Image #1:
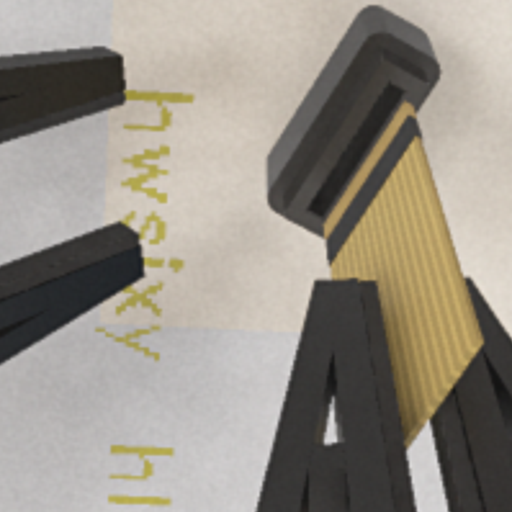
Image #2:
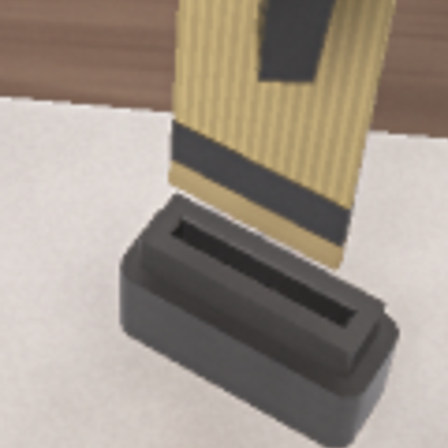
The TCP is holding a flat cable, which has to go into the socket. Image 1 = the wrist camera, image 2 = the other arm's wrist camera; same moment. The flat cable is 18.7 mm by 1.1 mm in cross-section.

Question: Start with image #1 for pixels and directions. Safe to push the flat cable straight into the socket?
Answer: Not yet. Shift the flat cable 1.1 mm left and 1.1 mm away from the camera. Then guide it straight in.

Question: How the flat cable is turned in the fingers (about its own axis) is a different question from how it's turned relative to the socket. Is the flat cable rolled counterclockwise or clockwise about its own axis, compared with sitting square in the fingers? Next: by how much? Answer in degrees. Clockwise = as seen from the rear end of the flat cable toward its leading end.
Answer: Clockwise, 31 degrees
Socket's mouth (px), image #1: [355, 152]
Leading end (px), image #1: [367, 166]
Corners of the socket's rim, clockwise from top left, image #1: [389, 84], [405, 92], [322, 218], [307, 210]
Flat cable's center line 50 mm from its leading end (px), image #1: [417, 412]
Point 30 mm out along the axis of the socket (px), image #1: [378, 270]
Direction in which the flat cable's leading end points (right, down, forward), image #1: [-0.04, -0.28, 0.96]
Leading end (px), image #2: [253, 223]
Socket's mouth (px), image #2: [261, 270]
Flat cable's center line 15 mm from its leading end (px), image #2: [265, 126]
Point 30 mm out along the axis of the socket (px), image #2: [288, 76]
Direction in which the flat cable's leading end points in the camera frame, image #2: [-0.02, 0.62, 0.78]
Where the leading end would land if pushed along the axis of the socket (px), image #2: [248, 262]
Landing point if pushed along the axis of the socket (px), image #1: [362, 142]
